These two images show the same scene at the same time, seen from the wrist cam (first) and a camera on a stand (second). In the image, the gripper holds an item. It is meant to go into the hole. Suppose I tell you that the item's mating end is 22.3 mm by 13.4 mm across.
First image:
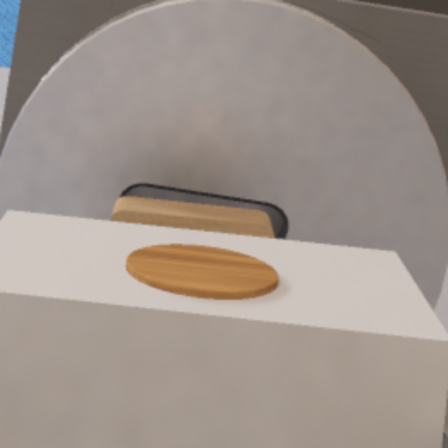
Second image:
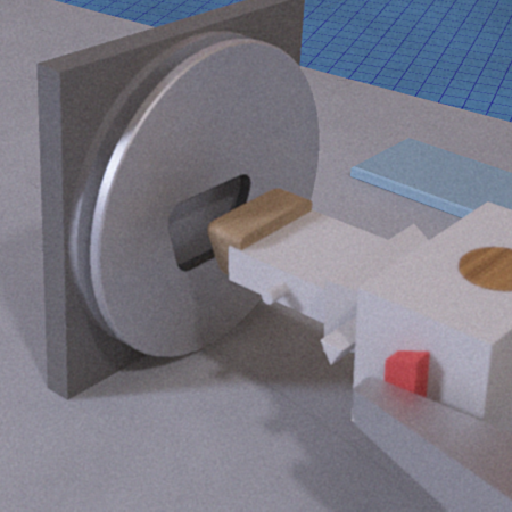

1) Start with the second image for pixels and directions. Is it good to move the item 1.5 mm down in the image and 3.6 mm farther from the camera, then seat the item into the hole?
Not yet. Swing the item's tail end 2° farther from the camera, pivoting on its tip. Roll it 3° clockwise, as seen from its tail end. Then make that move, and slide it straight in.
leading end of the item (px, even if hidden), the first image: x=188, y=247
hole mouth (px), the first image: x=198, y=248
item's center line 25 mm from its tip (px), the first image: x=187, y=304
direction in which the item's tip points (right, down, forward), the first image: [0.03, 0.00, 1.00]
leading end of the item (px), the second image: x=243, y=232
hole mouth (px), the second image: x=209, y=225
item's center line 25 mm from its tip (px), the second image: x=339, y=273
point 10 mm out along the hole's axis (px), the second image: x=245, y=241
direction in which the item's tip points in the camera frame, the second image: [-0.75, -0.33, 0.58]
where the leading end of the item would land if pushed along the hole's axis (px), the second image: x=203, y=214
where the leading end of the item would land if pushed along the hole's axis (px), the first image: x=187, y=225
